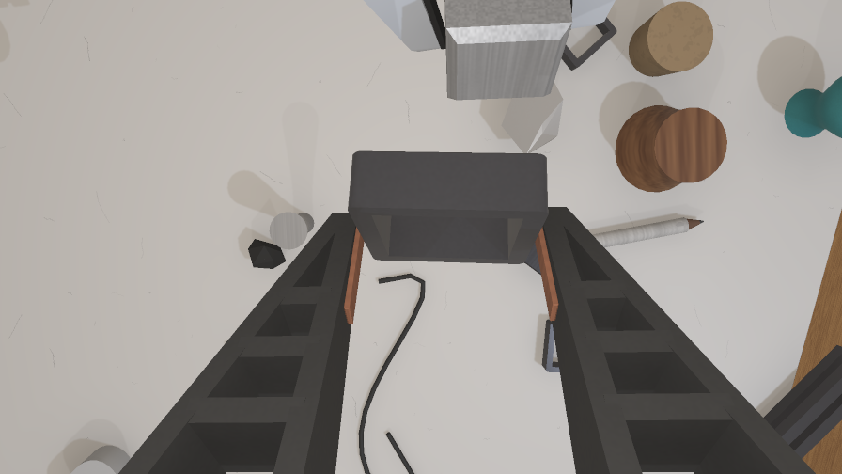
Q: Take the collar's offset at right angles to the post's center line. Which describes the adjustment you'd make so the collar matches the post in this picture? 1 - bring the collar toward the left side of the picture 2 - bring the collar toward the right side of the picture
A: 2

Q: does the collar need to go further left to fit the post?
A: no

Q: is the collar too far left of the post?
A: yes

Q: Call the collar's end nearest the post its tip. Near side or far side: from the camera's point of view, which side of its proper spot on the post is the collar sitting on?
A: Near side

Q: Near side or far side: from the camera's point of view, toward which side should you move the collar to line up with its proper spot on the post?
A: Far side

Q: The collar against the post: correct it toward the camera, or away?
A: away

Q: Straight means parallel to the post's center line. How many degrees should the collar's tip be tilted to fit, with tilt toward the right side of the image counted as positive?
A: -3°

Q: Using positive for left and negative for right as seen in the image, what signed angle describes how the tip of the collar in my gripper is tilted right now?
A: -3°

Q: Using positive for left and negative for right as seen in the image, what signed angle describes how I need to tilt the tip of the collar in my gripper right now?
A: 3°
